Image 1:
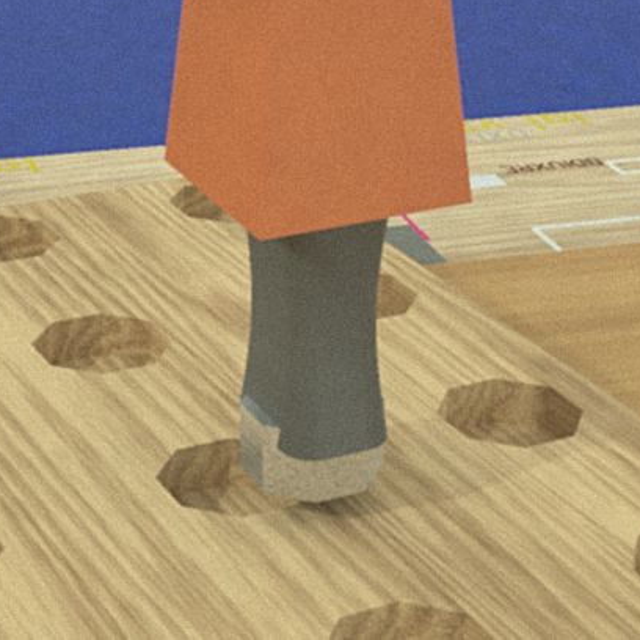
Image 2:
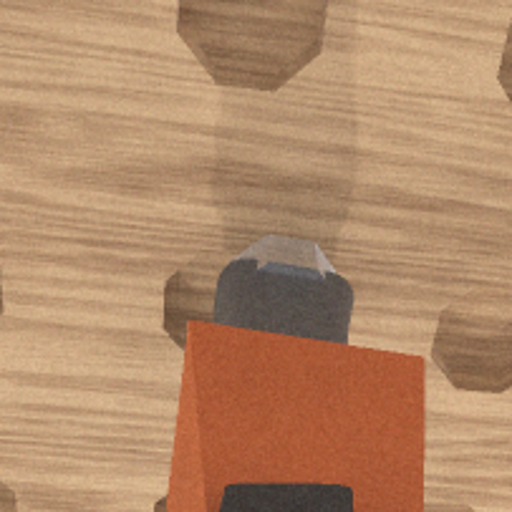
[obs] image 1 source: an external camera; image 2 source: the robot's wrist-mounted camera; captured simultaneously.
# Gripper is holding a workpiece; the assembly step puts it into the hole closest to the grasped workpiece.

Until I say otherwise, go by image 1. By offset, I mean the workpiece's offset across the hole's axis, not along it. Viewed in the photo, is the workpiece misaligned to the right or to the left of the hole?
Right
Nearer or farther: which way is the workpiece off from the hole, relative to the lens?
Nearer
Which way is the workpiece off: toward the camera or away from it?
Toward the camera, 4.3 mm.
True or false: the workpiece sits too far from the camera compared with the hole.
False
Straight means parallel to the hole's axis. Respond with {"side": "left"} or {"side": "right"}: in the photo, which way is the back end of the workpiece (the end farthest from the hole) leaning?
{"side": "left"}
